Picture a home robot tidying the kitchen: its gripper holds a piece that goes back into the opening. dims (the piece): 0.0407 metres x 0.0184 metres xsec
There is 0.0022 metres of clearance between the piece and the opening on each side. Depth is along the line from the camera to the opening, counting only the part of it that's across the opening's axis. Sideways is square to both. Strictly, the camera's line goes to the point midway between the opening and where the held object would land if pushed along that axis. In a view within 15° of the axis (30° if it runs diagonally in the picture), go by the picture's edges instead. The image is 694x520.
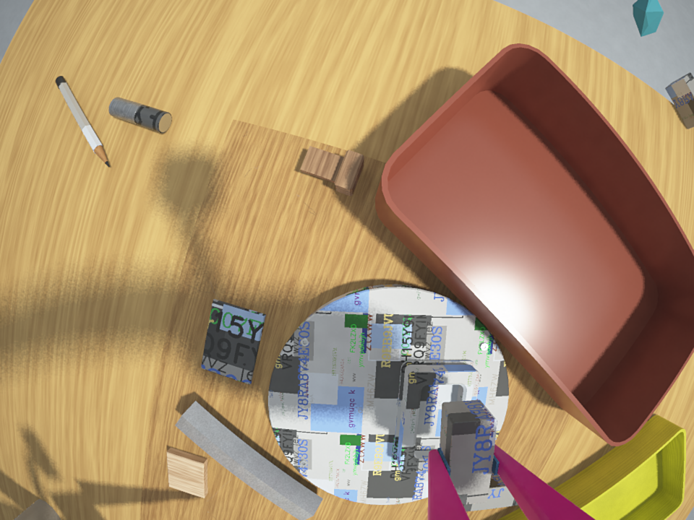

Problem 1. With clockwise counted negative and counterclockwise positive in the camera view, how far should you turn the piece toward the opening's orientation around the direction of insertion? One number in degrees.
-3°

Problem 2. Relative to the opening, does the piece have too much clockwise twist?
No.

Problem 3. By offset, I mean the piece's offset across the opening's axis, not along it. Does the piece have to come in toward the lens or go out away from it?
out

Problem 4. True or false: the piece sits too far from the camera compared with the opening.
False

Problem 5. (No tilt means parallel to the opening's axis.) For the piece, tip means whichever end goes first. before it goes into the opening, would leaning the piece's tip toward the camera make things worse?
no

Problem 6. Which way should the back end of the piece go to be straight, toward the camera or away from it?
Away from the camera, by 5°.

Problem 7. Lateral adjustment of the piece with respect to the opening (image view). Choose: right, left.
Left

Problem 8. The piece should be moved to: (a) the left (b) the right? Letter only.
a

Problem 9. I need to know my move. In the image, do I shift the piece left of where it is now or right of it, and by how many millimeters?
Left of it, 5 mm
